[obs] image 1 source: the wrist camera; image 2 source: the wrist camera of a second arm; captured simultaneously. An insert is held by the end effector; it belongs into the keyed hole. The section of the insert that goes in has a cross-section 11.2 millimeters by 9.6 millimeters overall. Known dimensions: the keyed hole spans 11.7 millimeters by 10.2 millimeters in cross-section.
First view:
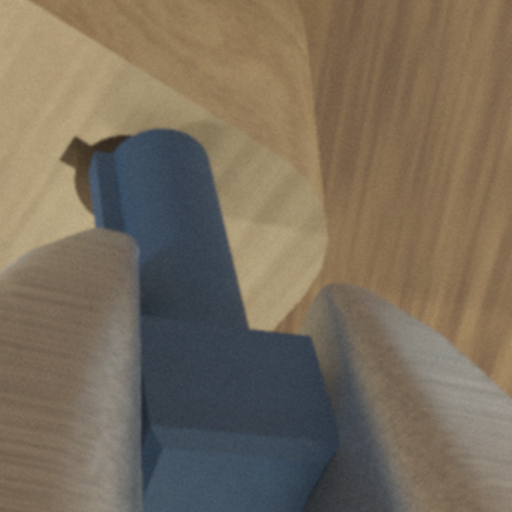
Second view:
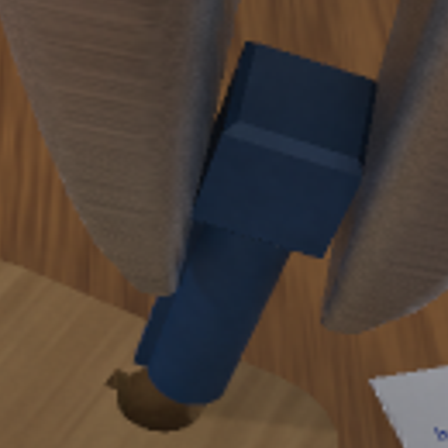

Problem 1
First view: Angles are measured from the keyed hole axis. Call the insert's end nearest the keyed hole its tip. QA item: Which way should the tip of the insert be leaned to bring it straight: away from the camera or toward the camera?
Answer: The tip should be leaned 4° away from the camera.
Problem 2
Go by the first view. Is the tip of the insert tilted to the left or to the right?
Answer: The tip is tilted to the left.
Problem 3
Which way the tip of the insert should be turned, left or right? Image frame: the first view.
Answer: It should be turned to the right.
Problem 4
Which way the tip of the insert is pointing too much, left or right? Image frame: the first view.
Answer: It points too much to the left.
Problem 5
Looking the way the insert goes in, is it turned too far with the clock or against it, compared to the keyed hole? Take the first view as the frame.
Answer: Against it
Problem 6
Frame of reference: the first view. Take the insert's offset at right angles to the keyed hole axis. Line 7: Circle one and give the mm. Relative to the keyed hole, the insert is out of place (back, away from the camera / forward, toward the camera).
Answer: Forward, toward the camera, 3 mm
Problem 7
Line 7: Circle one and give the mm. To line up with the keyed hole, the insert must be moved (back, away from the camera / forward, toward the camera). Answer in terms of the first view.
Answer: Back, away from the camera, 3 mm
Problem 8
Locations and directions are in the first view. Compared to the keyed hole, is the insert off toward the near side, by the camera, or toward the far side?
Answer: Toward the near side, 3 mm.
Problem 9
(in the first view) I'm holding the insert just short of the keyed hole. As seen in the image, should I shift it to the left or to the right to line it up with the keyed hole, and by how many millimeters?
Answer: To the left, 3 mm
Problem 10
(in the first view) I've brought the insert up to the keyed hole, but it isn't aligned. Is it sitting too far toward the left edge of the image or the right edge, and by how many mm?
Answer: The right edge, 3 mm
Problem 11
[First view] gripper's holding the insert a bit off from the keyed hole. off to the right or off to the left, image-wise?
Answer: to the right
